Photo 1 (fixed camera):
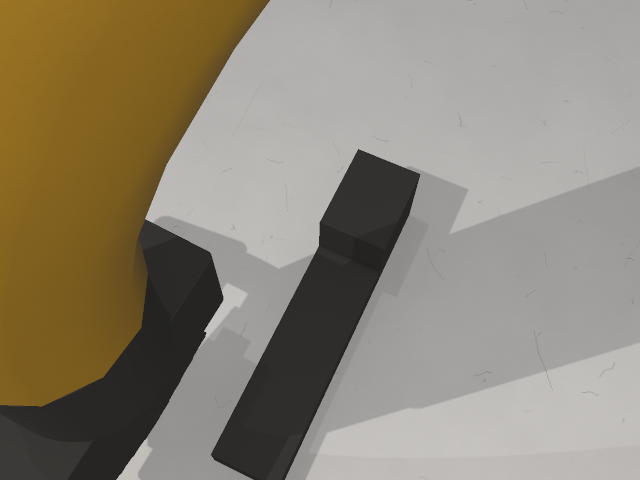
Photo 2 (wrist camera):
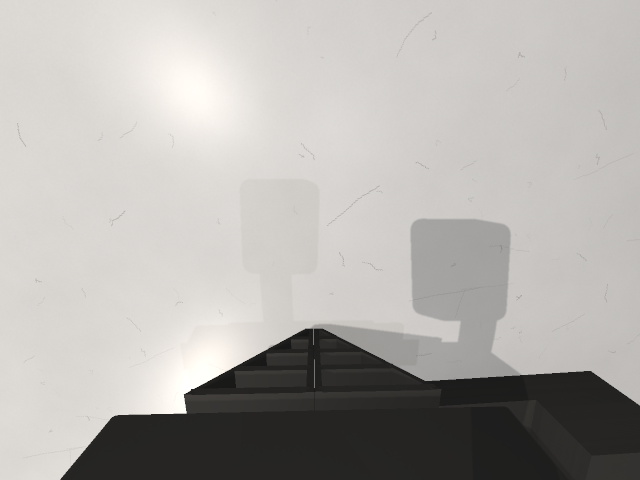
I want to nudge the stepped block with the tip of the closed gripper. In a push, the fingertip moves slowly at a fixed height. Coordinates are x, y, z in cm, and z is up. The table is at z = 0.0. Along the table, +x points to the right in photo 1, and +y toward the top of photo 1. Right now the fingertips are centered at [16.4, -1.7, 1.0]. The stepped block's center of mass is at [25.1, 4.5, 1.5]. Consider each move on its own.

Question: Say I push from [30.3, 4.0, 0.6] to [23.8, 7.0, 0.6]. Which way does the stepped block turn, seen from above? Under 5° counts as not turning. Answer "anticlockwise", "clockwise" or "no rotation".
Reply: anticlockwise

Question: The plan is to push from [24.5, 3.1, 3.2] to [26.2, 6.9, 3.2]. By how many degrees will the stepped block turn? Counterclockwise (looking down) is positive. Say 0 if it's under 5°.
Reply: 0

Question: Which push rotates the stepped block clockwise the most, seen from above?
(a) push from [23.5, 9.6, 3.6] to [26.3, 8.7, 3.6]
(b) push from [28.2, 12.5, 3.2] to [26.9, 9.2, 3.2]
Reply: (a)

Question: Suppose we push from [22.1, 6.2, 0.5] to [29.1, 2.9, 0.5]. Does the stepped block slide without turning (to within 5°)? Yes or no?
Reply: No

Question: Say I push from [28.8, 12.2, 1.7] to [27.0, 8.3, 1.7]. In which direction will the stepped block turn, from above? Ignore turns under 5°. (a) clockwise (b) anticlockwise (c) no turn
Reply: c

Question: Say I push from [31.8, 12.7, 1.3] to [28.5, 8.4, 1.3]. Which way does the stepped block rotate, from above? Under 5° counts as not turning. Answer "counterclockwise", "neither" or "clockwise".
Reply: neither

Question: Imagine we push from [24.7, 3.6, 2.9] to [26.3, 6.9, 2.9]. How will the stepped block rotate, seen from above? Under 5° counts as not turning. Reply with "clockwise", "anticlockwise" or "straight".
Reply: straight

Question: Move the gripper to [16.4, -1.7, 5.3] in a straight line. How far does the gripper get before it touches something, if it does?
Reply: All the way

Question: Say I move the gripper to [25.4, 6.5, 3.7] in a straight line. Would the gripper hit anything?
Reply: Yes.
